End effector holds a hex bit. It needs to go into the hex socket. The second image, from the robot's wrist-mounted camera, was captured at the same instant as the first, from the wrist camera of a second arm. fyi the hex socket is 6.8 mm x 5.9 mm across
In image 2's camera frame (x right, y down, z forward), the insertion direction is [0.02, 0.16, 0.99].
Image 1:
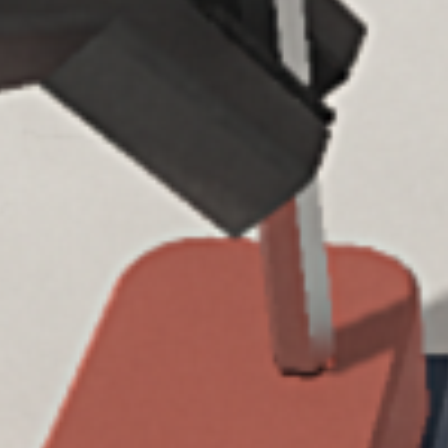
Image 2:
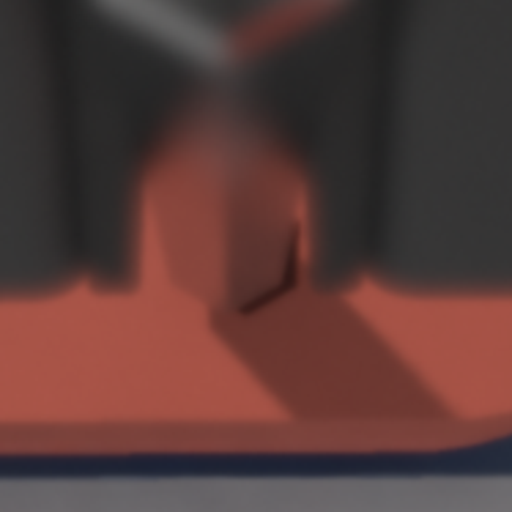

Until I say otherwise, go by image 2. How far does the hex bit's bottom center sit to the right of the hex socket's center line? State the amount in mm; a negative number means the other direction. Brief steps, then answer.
Bottom at x=224, y=253, hex socket at x=245, y=253
Gap along the axis ≈ 1.3 mm
Pushed straight in, it lands at x=224, y=257
Its miss has a component of 21.0 px left
Scale that way ≈ 18.83 px/mm
Offset = 21.0 / 18.83 = 1.1 mm
Answer: -1.1
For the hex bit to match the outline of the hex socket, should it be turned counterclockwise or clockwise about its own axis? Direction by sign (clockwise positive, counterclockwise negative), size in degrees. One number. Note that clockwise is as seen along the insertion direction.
0
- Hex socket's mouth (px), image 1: x=304, y=358
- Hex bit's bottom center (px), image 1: x=303, y=355
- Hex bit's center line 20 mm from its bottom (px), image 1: x=286, y=194
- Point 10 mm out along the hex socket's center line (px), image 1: x=296, y=280
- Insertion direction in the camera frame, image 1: [0.06, 0.83, 0.56]
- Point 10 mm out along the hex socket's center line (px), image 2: x=248, y=219
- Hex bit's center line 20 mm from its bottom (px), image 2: x=224, y=175
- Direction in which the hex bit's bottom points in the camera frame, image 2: [0.02, 0.16, 0.99]
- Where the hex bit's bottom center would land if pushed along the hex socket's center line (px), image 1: x=304, y=365
